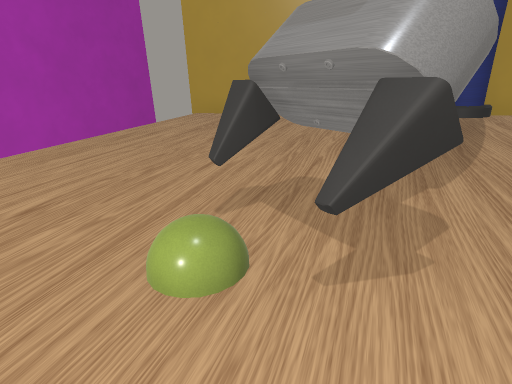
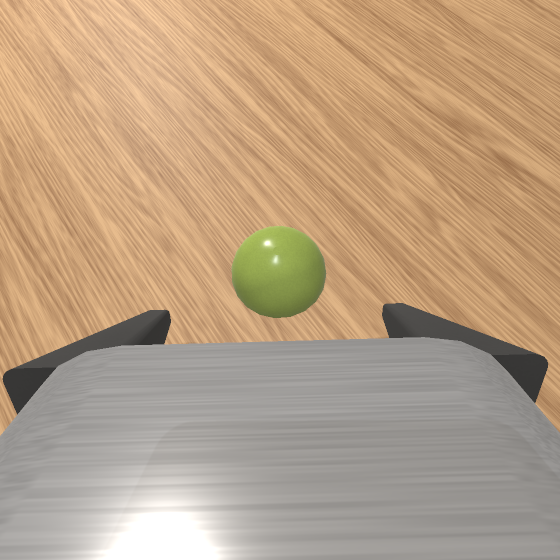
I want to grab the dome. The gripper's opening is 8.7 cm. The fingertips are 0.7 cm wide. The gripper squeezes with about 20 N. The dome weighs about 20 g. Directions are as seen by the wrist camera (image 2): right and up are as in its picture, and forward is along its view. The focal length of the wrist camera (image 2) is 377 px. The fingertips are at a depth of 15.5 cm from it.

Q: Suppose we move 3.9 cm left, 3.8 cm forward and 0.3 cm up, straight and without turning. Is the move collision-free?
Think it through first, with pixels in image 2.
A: Path of the gripper's tip: (276, 313) to (200, 300)
Height above the table: 3.7 cm to 0.4 cm
After 4.4 cm, a finger hits the dome at (301, 296).
Answer: No

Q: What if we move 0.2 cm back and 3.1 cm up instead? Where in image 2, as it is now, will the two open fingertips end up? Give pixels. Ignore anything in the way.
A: (168, 240) and (383, 234)
